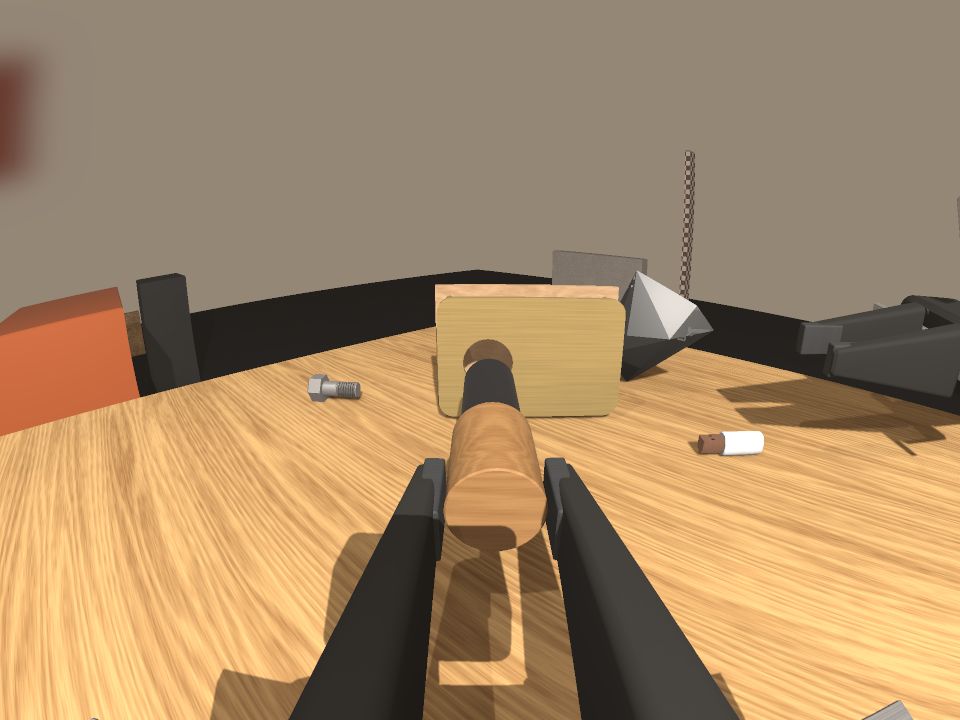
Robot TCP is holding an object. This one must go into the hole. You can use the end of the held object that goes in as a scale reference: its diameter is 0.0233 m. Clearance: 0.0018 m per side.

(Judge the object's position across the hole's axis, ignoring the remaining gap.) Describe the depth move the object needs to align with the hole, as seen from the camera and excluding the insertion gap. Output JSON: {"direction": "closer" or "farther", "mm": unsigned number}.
{"direction": "farther", "mm": 1.3}
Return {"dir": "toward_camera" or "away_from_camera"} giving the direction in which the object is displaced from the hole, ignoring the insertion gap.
{"dir": "toward_camera"}
